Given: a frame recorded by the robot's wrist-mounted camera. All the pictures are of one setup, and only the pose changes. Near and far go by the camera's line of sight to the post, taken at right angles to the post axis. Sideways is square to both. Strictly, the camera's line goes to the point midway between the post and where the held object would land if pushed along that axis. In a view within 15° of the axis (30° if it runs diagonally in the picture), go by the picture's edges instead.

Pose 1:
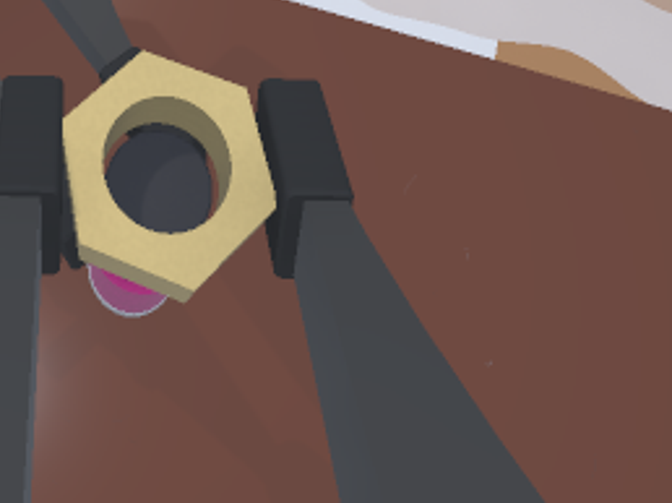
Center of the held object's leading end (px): (159,184)

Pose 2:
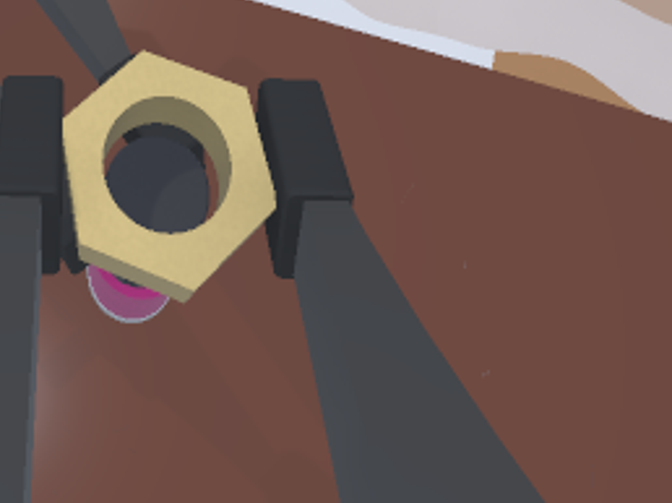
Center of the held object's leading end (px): (159,184)

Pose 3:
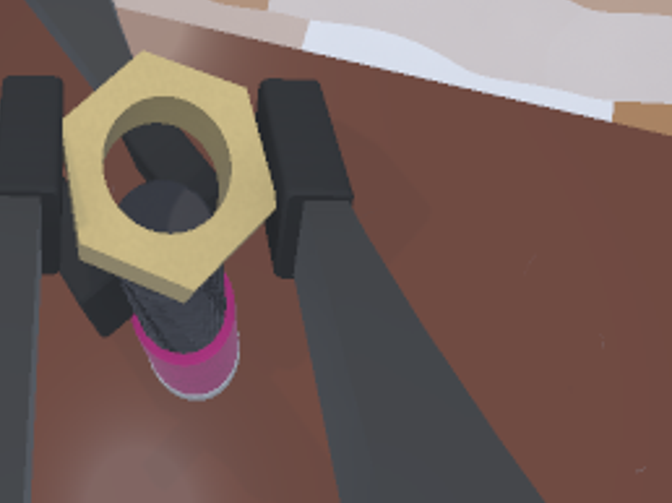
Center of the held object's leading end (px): (159,184)

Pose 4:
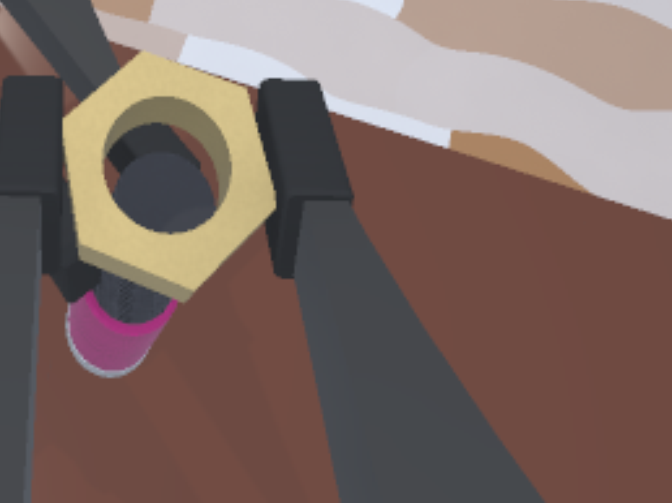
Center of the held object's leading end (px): (159,184)

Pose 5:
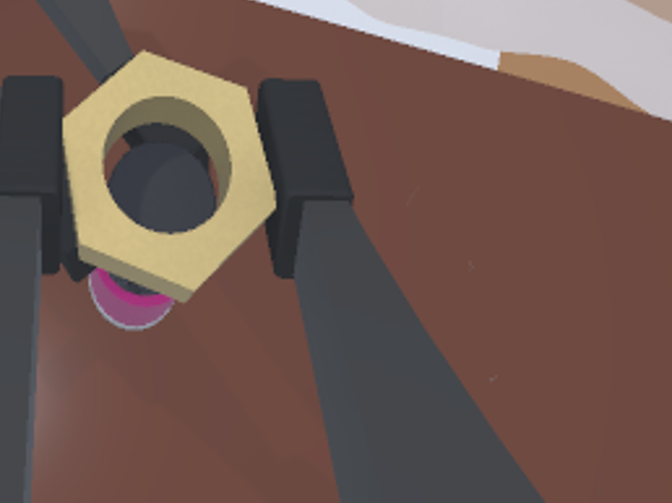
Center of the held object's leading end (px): (159,184)

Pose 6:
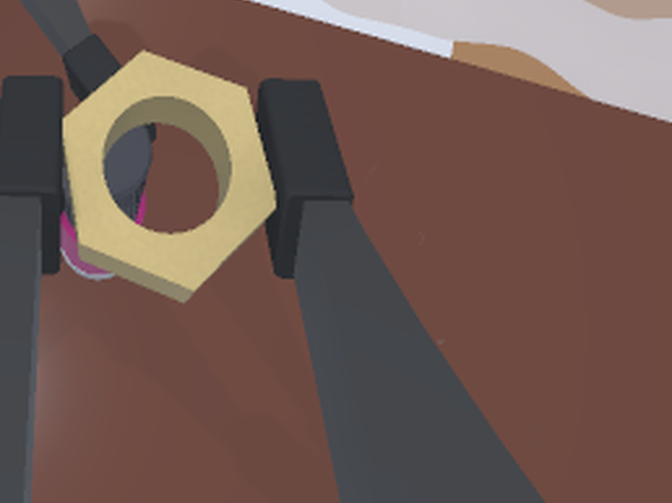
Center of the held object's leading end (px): (159,184)

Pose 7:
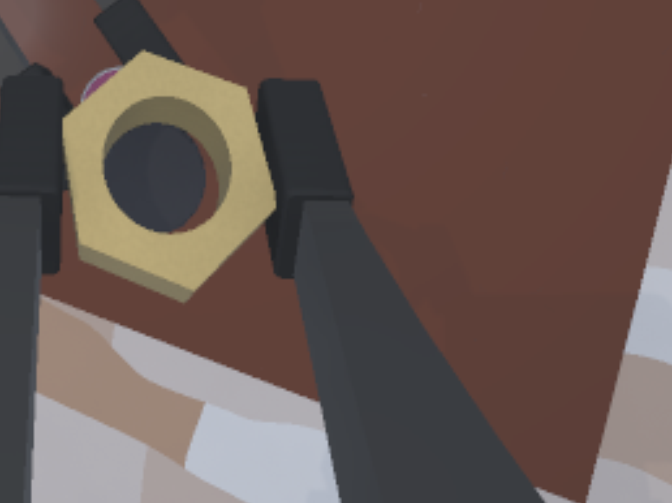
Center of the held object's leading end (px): (159,184)

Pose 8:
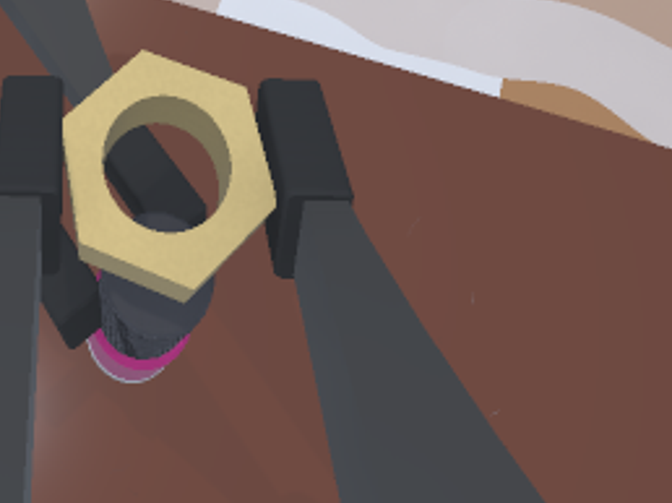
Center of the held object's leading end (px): (159,184)
